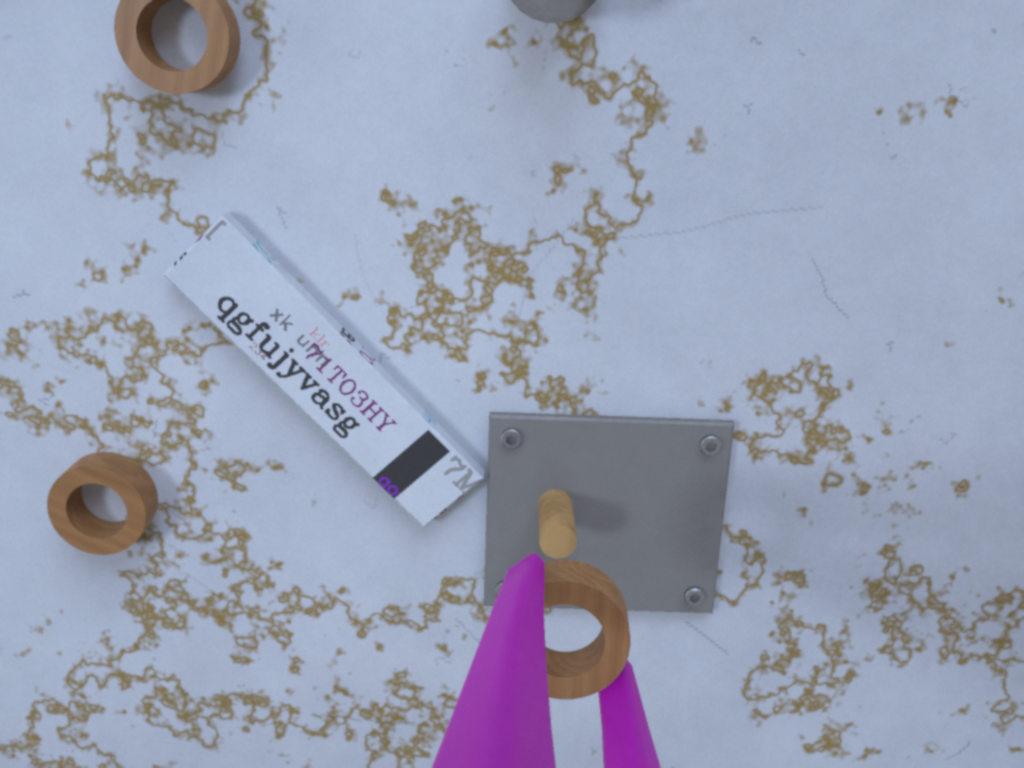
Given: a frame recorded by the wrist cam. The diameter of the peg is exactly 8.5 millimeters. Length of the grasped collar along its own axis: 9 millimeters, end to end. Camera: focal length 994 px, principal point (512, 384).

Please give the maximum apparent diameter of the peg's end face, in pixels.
37 px
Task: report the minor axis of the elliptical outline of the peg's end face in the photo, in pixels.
33 px
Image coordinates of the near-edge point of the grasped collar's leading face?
(560, 559)
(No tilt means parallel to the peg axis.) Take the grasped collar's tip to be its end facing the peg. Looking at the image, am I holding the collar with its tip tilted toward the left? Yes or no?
No
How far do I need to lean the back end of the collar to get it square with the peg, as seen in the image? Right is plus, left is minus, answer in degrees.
3°
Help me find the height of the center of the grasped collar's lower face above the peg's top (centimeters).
3.95 cm
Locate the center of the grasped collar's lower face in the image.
(564, 616)
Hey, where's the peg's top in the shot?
(558, 541)
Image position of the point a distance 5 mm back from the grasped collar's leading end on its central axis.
(564, 629)
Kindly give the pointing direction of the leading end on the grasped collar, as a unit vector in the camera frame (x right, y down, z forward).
[0.06, -0.25, 0.97]
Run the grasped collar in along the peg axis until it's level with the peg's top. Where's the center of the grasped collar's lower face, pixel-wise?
(556, 522)
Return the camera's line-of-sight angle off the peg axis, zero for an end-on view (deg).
28°
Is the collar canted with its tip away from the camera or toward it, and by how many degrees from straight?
Tip away from the camera, 4°
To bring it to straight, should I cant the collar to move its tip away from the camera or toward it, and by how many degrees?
Tip toward the camera, 4°
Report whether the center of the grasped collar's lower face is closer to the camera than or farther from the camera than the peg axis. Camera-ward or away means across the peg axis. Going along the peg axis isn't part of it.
Closer
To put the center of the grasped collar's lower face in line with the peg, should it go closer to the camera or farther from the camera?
Farther
